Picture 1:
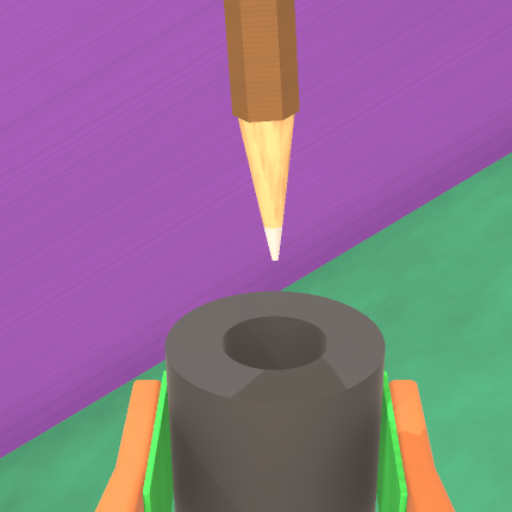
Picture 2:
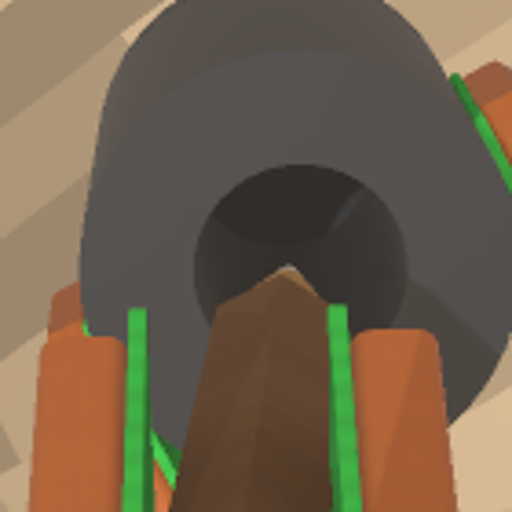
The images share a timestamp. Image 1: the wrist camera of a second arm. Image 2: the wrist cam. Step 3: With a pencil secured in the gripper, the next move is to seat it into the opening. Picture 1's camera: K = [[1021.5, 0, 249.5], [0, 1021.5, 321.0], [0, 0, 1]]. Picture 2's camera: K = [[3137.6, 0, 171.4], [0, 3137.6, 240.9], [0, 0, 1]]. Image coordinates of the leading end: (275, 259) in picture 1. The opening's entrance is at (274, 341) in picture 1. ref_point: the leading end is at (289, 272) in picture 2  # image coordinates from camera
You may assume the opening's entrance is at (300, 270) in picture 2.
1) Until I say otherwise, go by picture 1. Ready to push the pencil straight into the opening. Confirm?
Not yet. Tilt the pencil's back end 3° to the right, pivoting on its leading end. Shift the pencil 2 mm nearer to the camera. Then guide it straight in.
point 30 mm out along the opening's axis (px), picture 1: (274, 91)
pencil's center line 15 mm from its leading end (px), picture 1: (267, 132)
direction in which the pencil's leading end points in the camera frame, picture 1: [0.07, 0.88, 0.46]
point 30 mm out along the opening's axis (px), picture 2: (323, 396)
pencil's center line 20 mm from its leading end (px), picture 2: (276, 358)
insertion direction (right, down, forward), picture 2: [0.00, -0.20, 0.98]
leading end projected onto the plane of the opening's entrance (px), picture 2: (283, 237)
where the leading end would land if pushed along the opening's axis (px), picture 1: (275, 332)
